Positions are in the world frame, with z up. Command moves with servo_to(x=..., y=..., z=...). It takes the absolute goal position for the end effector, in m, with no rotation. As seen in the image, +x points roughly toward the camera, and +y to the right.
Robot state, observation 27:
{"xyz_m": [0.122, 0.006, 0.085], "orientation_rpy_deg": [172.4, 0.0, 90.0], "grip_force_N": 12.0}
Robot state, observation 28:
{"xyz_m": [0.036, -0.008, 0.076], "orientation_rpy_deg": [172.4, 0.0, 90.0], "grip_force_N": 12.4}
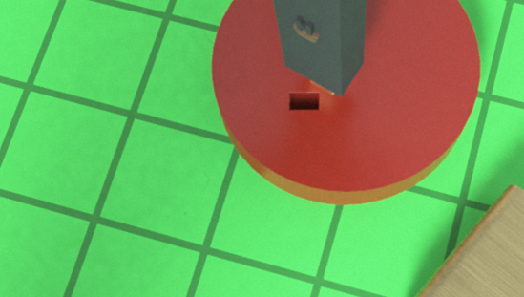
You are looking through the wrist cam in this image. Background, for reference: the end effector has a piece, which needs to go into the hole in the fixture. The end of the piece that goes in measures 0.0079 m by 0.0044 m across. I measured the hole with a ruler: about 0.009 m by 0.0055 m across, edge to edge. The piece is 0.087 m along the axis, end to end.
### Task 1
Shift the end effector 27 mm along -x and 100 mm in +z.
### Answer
servo_to(x=0.009, y=-0.008, z=0.176)
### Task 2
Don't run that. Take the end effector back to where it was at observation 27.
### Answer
servo_to(x=0.122, y=0.006, z=0.085)
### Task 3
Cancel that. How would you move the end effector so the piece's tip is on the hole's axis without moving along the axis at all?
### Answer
servo_to(x=0.042, y=-0.014, z=0.076)
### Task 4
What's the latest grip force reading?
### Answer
12.4 N
